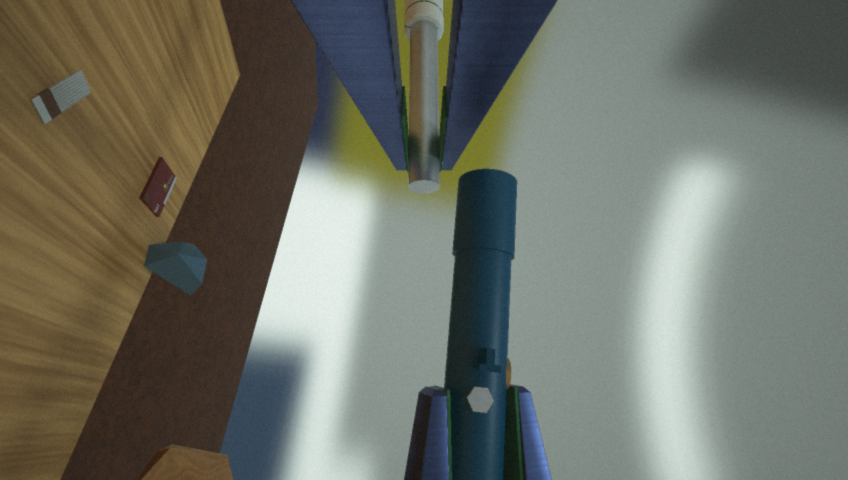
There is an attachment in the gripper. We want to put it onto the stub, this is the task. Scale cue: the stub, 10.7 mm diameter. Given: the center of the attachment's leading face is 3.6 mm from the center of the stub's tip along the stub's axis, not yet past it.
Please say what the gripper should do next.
Swing the attachment's rear end 6 degrees right, pivoting on its leading end. Move the attachment 20.3 mm left and 9.8 mm away from the camera. Then guide it straight on.
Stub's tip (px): [424, 187]
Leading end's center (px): [487, 181]
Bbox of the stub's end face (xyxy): [408, 180, 439, 193]
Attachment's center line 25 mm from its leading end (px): [482, 261]
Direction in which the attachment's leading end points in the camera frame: [0.10, -0.96, 0.27]
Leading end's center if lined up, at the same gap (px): [424, 196]
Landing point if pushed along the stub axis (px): [486, 171]
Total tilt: 6 degrees
